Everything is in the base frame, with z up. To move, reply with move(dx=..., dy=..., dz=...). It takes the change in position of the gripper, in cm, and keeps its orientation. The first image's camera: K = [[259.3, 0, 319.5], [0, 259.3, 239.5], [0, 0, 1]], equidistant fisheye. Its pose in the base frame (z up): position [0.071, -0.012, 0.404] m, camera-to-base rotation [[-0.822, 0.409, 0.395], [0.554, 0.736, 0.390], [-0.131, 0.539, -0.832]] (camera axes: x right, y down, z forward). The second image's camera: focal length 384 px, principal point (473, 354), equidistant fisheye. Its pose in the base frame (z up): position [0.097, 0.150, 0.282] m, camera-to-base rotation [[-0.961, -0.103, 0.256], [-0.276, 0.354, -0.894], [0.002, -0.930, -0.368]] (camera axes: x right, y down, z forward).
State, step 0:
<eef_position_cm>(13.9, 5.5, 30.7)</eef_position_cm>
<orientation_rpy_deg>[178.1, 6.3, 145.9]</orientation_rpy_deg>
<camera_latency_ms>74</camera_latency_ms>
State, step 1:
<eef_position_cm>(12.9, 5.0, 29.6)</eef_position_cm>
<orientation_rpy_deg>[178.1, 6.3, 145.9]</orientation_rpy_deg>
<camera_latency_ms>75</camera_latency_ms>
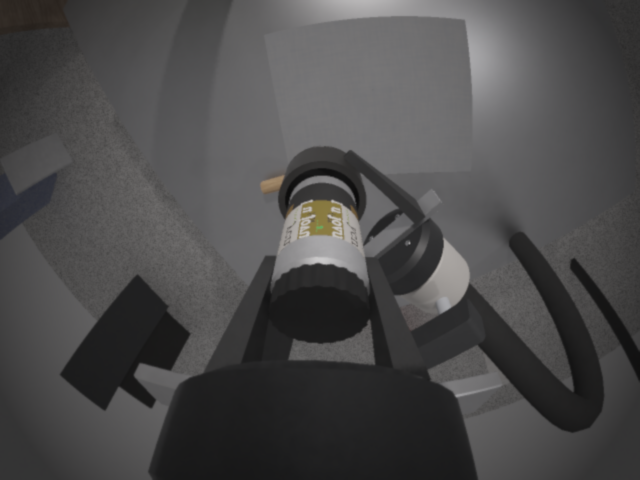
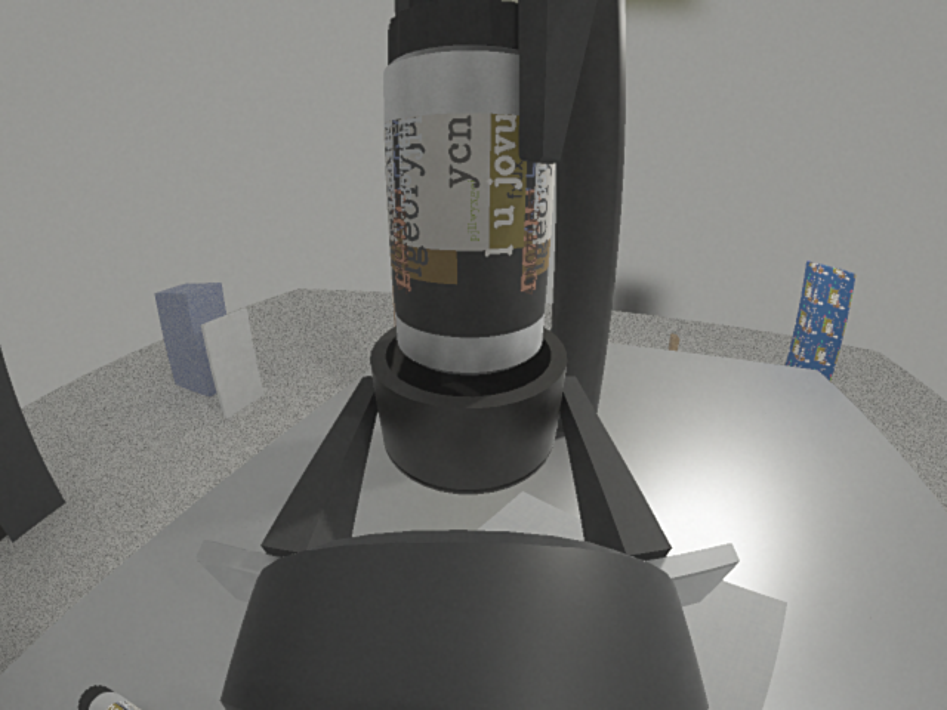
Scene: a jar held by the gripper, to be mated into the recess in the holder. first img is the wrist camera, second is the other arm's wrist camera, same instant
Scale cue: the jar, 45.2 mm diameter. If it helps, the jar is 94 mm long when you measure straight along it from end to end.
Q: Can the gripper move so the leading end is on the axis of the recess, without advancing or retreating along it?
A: move(dx=0.0, dy=0.0, dz=0.0)

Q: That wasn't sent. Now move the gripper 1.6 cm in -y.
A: move(dx=0.0, dy=-1.6, dz=0.0)
